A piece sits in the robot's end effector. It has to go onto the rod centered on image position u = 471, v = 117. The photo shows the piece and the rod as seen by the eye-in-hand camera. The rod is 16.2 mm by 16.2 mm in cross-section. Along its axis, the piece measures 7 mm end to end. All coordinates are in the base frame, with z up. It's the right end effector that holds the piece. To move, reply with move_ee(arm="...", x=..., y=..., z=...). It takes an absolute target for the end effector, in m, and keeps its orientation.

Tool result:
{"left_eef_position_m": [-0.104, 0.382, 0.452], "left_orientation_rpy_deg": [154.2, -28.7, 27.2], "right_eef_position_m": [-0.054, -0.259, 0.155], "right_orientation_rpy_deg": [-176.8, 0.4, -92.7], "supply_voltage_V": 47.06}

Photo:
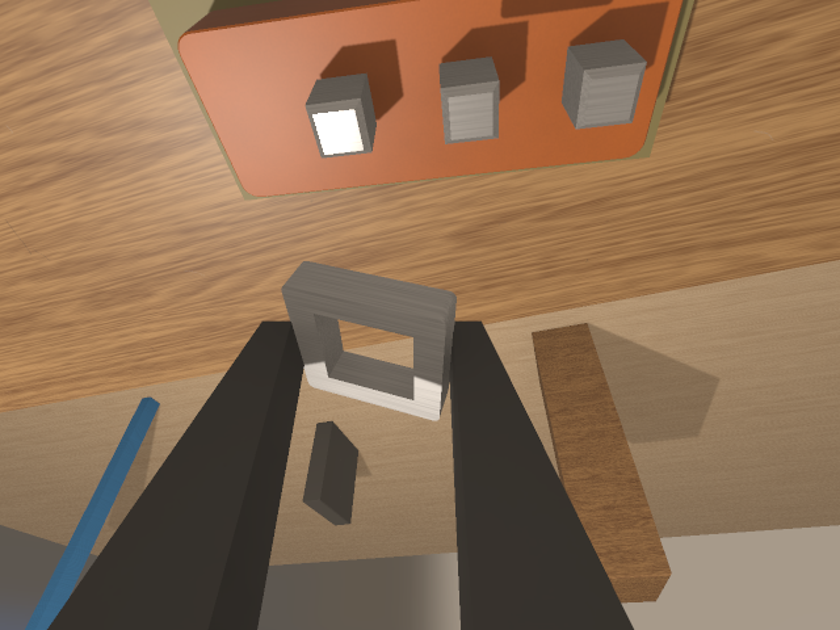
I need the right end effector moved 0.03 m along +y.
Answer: move_ee(arm="right", x=-0.054, y=-0.229, z=0.155)
